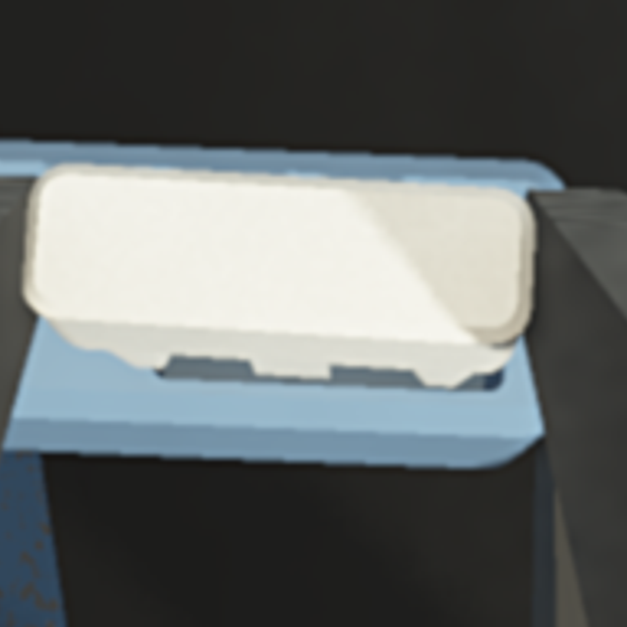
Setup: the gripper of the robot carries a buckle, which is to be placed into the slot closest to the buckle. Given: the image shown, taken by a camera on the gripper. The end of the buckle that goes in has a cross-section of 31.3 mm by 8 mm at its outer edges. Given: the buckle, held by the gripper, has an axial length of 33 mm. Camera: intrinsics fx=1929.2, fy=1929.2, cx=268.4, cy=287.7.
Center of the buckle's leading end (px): (296, 330)
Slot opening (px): (328, 338)
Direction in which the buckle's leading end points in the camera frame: [0.06, 0.19, 0.98]
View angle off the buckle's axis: 10 degrees
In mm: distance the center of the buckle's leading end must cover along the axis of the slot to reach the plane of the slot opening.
Hard to tell when looking along the axis: probably 3 to 22 mm. A side view would help.
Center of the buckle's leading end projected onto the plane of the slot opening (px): (295, 347)
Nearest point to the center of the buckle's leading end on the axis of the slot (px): (331, 320)
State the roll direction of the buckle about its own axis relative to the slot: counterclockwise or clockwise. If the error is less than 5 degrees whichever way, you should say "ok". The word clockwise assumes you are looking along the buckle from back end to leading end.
ok
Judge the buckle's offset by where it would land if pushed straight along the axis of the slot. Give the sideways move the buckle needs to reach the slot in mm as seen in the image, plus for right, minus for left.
+3 mm
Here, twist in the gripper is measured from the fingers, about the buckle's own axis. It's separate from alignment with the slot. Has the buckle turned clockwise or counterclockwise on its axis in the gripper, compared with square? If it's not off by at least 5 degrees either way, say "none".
none
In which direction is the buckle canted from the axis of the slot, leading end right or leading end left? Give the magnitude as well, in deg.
Right, 3 degrees
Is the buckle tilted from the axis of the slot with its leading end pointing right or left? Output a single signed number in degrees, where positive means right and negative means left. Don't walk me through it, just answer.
3
